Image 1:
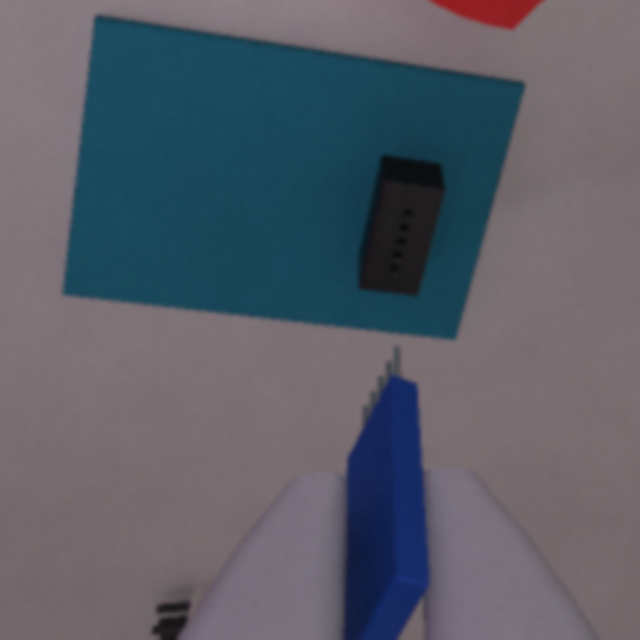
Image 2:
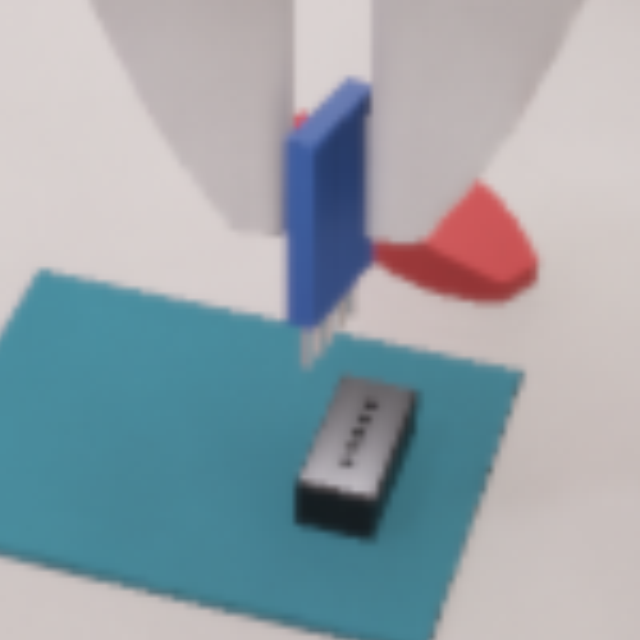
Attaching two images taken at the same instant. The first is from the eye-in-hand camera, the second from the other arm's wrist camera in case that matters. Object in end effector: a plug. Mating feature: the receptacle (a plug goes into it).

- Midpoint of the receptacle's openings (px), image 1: [401, 242]
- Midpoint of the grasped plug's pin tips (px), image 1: [381, 378]
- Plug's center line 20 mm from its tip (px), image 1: [382, 528]
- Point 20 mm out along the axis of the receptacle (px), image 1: [409, 347]
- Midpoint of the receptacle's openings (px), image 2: [358, 433]
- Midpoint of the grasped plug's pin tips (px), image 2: [329, 339]
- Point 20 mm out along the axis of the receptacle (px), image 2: [365, 302]
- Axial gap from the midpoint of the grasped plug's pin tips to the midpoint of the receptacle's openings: 19 mm
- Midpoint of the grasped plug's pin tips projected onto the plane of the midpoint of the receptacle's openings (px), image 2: [323, 464]
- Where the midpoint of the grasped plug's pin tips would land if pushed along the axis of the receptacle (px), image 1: [377, 274]
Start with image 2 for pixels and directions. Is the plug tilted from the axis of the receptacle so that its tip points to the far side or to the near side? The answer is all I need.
Near side
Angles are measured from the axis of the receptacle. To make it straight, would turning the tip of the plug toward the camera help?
No
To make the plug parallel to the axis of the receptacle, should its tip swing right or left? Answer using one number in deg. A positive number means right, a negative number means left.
-1.3
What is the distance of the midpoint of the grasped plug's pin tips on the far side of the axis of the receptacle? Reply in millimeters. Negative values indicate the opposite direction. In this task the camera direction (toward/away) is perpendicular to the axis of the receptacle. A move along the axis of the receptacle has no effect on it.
-6
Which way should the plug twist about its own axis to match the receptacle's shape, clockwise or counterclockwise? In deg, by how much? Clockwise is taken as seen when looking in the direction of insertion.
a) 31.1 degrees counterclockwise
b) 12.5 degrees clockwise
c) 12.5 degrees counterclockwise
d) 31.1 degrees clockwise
c
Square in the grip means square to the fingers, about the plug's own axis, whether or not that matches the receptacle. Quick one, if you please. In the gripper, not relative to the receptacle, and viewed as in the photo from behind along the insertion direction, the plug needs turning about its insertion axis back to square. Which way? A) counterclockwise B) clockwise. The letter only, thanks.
A
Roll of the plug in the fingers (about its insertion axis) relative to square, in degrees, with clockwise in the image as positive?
24.2°
